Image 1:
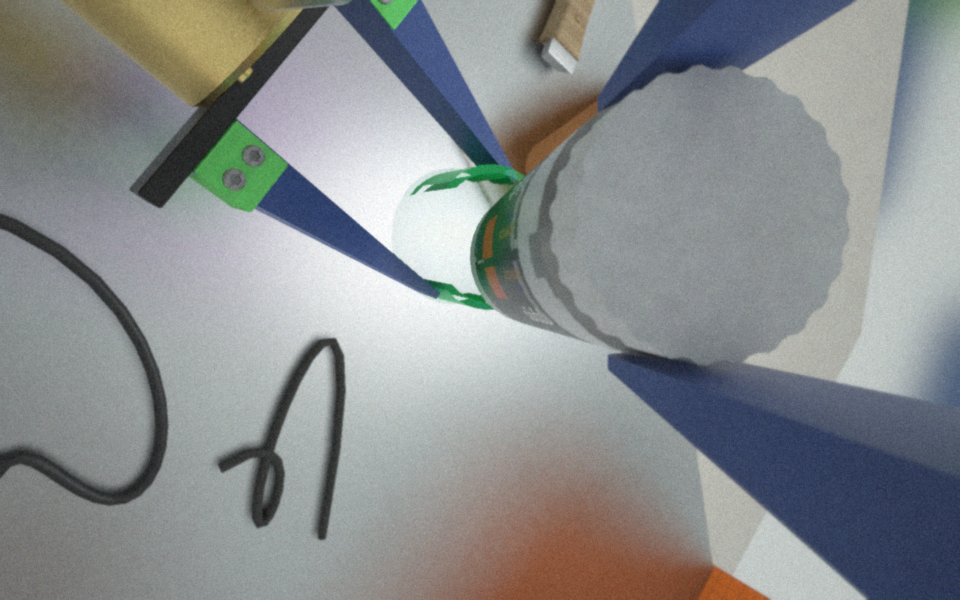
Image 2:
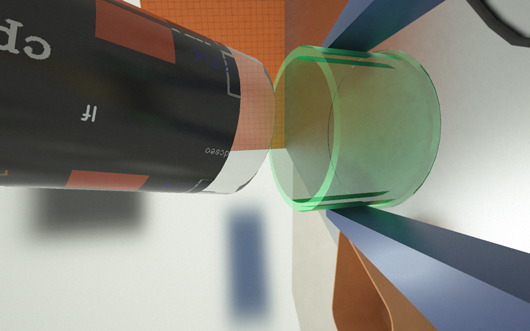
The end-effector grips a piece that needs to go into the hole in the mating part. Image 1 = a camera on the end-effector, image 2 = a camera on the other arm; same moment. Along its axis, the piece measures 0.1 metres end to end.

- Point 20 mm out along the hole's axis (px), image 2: (233, 131)
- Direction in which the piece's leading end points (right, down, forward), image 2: [0.75, 0.10, 0.65]
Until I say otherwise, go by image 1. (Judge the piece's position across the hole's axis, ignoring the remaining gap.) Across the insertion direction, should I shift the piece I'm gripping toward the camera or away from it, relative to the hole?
I should shift it toward the camera.
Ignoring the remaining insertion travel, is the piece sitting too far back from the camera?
Yes.
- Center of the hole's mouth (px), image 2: (294, 131)
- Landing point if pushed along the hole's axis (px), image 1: (504, 255)
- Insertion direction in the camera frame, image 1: [-0.51, -0.12, 0.85]
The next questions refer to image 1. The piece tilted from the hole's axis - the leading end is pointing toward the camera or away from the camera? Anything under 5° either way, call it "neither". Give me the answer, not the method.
Away
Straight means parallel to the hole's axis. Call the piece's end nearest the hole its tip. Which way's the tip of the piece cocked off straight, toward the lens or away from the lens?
Away
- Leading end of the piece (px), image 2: (233, 126)
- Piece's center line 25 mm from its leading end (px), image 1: (557, 252)
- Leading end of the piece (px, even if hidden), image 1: (534, 257)
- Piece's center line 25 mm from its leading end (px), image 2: (155, 109)
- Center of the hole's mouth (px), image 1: (494, 238)
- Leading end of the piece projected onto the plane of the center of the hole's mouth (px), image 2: (285, 127)
